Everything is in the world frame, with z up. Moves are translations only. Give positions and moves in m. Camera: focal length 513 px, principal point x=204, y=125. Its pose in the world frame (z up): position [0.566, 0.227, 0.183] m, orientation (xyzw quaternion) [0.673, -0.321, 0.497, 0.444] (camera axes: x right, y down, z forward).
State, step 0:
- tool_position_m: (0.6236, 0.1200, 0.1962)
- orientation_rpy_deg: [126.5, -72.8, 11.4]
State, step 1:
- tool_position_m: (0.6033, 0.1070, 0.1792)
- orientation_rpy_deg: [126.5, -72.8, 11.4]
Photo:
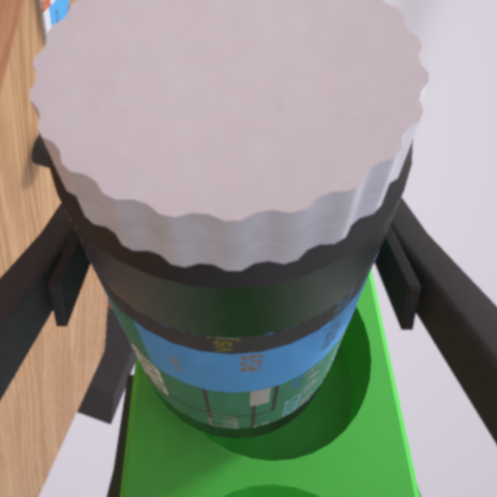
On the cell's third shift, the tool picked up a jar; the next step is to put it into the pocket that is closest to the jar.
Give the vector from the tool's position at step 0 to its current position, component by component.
(-0.0203, -0.0130, -0.0170)
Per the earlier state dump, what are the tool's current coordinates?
(0.6033, 0.1070, 0.1792)
